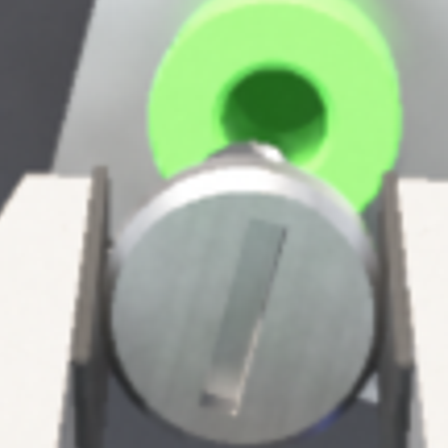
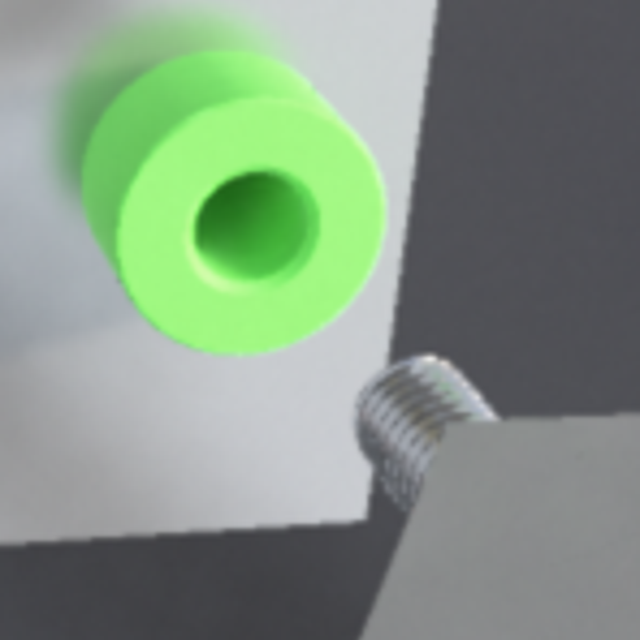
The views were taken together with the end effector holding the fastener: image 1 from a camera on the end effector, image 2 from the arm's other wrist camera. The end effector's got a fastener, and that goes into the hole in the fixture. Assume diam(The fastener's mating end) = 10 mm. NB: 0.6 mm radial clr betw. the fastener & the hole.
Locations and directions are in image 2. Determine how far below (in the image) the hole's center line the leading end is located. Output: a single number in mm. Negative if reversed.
-1.1
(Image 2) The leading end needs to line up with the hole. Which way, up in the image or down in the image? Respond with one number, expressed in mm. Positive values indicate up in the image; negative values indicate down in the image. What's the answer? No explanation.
-1.1
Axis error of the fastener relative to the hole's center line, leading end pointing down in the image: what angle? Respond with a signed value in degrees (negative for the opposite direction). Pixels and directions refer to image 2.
-3
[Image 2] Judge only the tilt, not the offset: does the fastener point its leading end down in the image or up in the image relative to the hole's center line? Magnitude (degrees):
3° up
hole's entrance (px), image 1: (274, 122)
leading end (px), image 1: (244, 198)
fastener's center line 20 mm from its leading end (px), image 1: (243, 250)
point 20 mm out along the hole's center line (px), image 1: (265, 163)
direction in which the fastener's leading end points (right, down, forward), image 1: [0.02, -0.13, 0.99]
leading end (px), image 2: (408, 409)
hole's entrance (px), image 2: (253, 231)
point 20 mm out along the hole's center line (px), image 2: (320, 321)
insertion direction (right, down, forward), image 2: [-0.38, -0.44, 0.81]
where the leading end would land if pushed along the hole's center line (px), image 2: (264, 218)
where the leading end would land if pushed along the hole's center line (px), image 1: (264, 111)
